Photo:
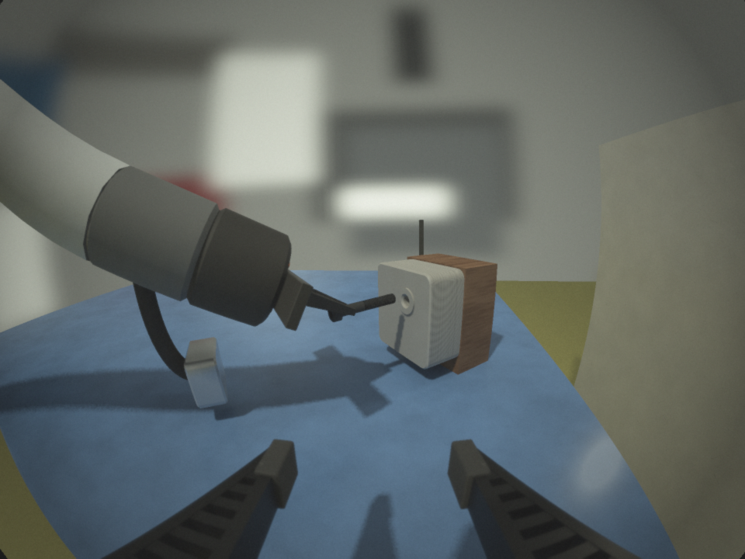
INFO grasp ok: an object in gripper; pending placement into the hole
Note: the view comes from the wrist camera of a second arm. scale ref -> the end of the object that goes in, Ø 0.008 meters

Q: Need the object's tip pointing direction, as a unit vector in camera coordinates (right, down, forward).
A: [0.85, -0.17, 0.50]

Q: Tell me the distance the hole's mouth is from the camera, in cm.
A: 23.1 cm

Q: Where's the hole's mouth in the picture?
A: (405,301)

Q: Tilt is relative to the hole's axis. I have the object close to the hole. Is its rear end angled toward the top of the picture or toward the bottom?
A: Bottom

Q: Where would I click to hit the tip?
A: (393,298)

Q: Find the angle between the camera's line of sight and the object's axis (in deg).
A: 57

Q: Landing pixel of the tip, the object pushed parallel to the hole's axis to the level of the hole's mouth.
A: (404,295)

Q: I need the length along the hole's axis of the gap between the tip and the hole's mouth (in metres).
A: 0.0112

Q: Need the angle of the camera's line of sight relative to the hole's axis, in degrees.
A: 57

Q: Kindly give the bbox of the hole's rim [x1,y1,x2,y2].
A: [402, 295, 408, 306]

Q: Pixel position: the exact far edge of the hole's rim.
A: (402,301)
